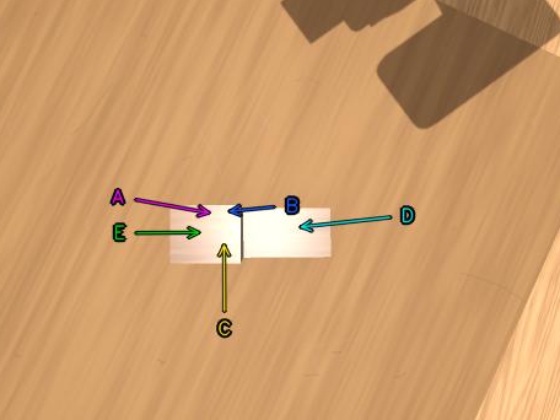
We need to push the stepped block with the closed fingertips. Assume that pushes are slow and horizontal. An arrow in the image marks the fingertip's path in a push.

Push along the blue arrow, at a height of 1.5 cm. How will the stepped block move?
It slides, and turns counterclockwise by about 25° (seen from above).
